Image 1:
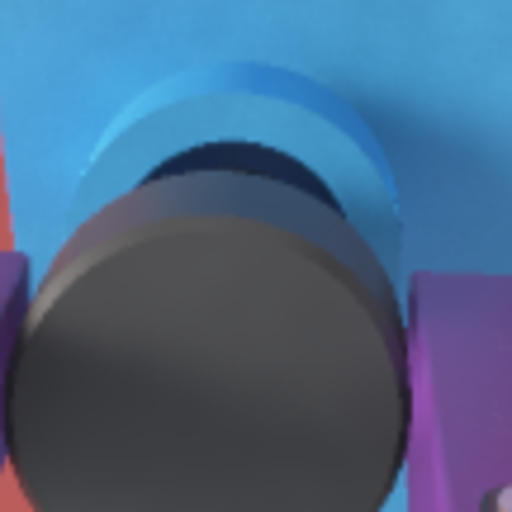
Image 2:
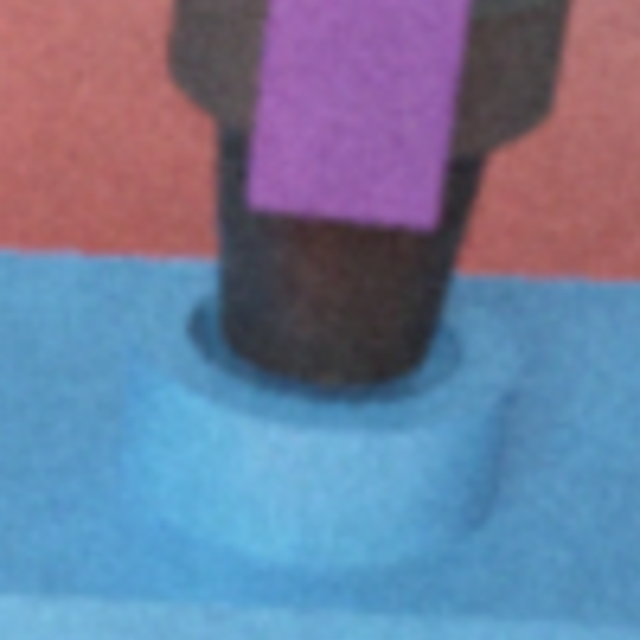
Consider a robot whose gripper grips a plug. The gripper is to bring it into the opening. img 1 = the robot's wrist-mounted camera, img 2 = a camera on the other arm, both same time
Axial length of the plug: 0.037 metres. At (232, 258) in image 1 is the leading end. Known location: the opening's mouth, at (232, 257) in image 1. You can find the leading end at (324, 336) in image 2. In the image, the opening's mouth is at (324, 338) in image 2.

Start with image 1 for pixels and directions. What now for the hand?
It's lined up and straight, so push it straight in.
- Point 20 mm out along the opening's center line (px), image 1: (220, 335)
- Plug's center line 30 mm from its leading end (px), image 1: (212, 382)
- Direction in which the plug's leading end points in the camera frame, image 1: [-0.03, -0.16, 0.99]
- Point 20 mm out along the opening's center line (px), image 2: (353, 124)
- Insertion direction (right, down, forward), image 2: [-0.05, 0.87, 0.49]
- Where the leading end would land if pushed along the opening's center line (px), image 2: (324, 338)
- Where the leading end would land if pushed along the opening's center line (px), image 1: (232, 257)
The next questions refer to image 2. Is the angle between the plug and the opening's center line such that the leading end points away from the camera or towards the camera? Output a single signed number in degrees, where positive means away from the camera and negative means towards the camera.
0
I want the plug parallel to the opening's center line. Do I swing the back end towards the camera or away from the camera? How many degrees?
0 degrees
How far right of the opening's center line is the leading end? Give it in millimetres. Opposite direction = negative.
0.0
